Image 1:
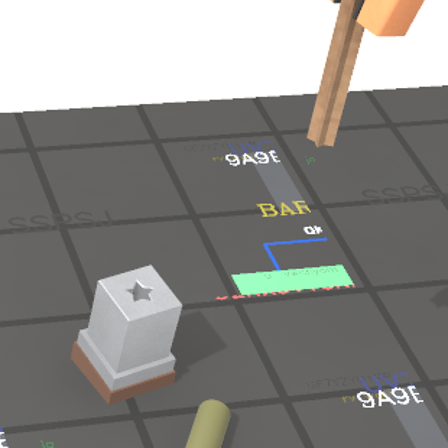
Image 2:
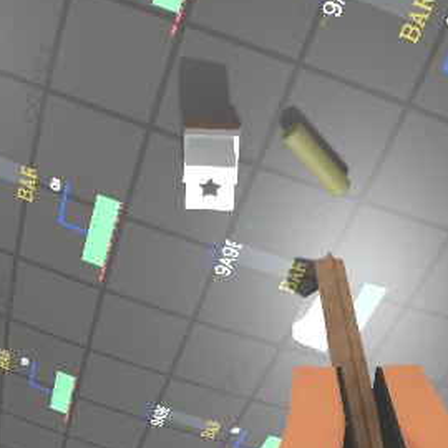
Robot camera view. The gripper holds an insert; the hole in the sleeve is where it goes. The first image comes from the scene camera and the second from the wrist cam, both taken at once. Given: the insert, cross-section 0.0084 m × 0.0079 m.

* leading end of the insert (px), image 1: (320, 140)
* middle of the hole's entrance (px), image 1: (140, 291)
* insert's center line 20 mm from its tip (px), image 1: (334, 86)
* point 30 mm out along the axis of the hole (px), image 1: (155, 228)
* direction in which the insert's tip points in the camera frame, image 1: [-0.09, 0.69, 0.72]
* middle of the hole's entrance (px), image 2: (210, 188)
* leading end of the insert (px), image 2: (327, 262)
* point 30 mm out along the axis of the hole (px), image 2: (209, 227)
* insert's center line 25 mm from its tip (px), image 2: (340, 324)
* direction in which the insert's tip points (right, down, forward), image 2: [-0.04, -0.43, 0.90]
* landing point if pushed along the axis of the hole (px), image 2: (293, 135)
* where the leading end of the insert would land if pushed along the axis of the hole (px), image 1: (256, 337)

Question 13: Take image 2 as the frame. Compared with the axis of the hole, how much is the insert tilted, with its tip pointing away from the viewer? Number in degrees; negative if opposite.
-2

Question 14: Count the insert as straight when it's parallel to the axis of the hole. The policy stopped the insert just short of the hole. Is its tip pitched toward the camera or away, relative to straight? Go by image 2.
Its tip is pitched toward the camera.

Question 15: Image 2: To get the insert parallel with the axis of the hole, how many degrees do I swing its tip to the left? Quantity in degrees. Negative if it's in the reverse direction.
2

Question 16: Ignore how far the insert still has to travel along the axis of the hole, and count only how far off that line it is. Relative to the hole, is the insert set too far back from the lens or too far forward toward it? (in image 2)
Too far forward toward the lens, 21.0 mm.
